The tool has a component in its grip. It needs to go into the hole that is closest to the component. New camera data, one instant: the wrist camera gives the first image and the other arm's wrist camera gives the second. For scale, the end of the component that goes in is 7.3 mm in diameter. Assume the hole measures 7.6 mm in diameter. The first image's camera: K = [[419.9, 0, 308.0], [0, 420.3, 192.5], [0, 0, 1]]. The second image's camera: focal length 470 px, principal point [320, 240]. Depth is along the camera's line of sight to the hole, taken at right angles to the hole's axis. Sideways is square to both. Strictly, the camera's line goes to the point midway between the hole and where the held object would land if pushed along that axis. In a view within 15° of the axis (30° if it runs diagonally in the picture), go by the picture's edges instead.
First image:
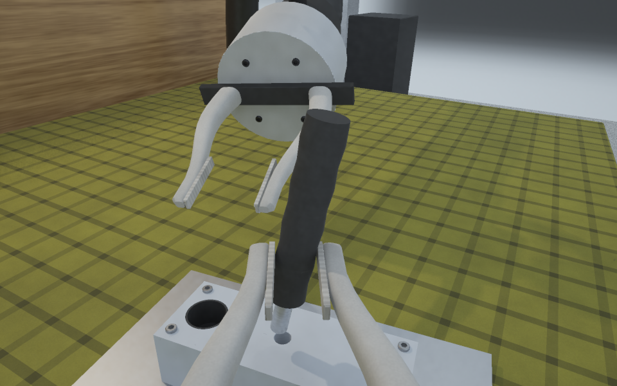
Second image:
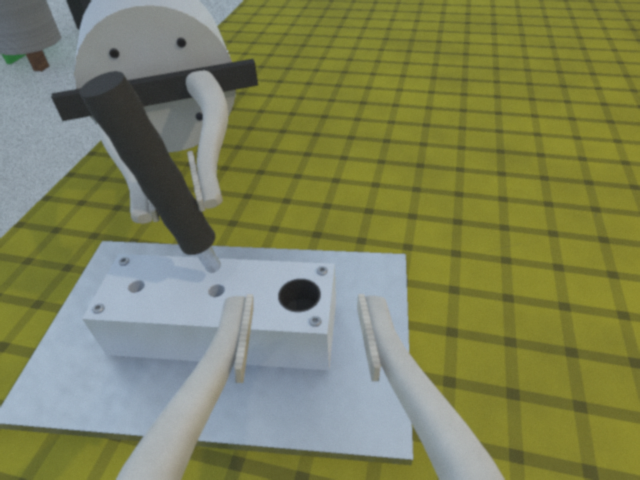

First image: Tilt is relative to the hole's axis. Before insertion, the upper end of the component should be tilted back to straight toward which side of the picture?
Left
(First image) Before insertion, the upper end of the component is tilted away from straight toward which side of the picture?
Right
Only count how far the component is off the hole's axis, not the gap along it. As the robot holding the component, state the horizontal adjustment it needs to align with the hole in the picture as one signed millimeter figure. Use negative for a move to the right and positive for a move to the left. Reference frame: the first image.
-1.7 mm
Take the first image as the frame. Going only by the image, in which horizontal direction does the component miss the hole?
Leftward
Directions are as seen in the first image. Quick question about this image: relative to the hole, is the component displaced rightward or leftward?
It's displaced leftward.
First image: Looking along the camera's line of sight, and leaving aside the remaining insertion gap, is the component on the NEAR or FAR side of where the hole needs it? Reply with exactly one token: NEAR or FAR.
NEAR
